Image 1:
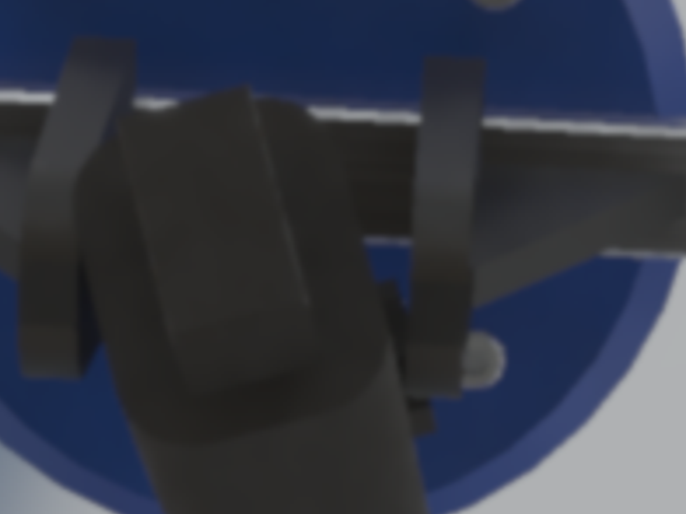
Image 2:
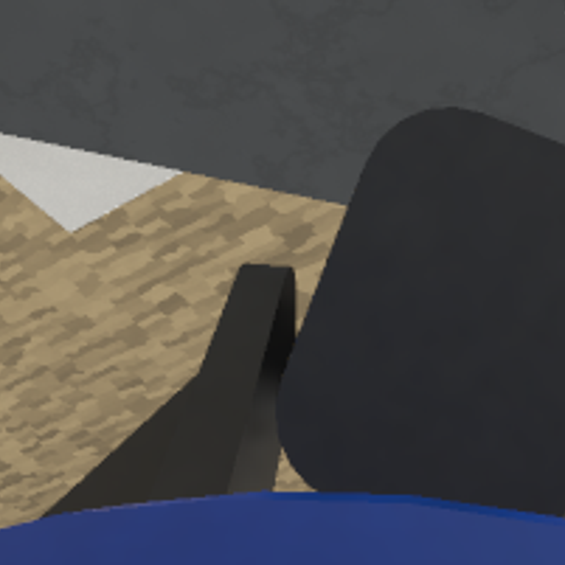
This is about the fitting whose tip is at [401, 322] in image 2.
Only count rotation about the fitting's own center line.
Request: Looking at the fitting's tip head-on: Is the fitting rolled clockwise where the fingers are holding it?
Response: No
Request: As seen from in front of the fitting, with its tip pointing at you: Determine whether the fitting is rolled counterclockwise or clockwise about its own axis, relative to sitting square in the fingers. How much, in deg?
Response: Counterclockwise, 17°
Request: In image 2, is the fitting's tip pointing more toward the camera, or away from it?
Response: Away
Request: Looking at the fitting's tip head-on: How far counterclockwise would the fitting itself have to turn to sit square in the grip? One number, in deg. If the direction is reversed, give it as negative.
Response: -17
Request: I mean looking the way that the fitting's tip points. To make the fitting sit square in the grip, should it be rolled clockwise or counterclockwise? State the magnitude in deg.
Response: Counterclockwise, 17°
